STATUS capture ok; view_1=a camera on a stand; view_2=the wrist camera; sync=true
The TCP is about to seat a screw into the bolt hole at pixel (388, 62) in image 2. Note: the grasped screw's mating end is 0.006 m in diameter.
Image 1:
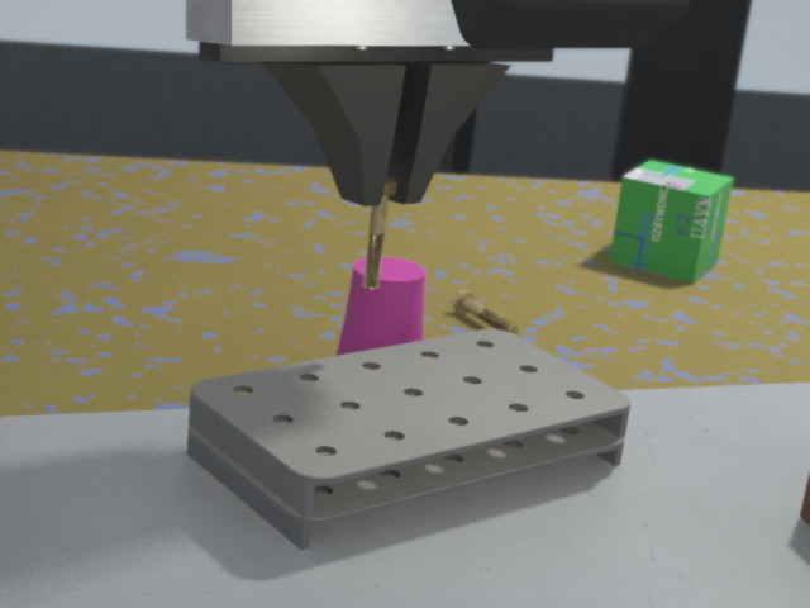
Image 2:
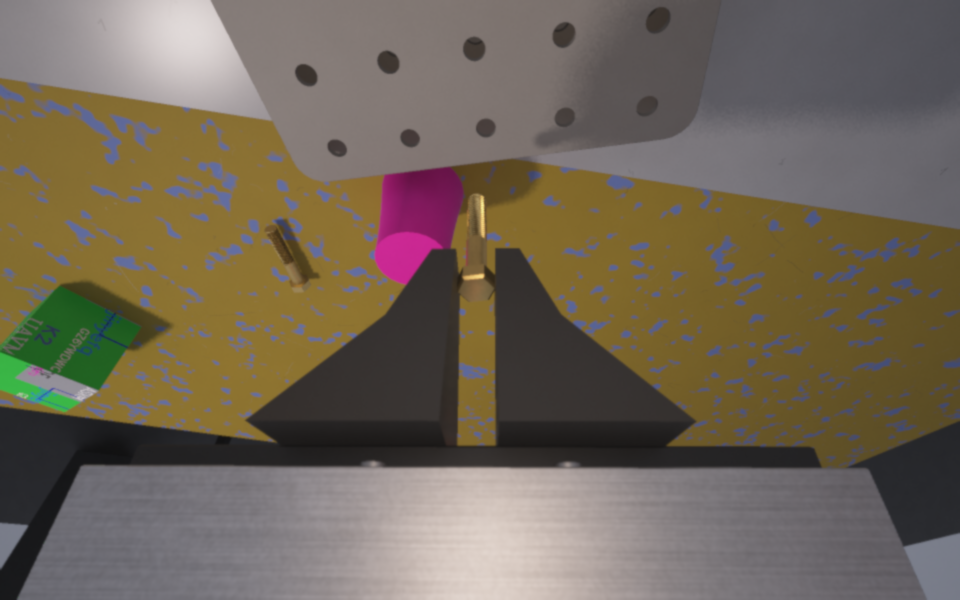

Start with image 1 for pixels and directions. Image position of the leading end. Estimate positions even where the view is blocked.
[370, 286]

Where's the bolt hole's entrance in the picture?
[472, 380]

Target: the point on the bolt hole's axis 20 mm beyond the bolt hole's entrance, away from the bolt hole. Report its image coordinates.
[479, 328]

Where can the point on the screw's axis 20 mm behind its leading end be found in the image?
[376, 234]

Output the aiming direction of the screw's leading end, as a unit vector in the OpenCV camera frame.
[-0.12, 0.92, 0.38]

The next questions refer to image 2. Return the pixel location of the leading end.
[477, 201]

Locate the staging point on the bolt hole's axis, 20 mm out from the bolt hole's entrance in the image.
[377, 90]

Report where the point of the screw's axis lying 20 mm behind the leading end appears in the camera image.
[476, 240]

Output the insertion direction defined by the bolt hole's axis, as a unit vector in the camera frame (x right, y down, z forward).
[0.01, -0.74, 0.67]

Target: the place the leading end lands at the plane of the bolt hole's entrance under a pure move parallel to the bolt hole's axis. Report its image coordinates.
[478, 157]

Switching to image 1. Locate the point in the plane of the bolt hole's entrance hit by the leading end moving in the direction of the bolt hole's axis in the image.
[363, 353]

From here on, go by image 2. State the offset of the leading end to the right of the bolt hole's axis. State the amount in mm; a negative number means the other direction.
+34.0

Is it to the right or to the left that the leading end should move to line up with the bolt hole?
Left

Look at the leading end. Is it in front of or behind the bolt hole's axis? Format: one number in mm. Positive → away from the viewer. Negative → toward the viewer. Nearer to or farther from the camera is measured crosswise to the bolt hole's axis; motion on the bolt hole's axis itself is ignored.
+25.2

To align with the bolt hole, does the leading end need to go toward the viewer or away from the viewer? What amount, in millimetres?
25.2 mm toward

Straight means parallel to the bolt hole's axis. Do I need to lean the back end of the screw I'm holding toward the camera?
No.

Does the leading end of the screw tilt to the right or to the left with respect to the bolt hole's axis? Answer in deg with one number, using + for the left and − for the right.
0
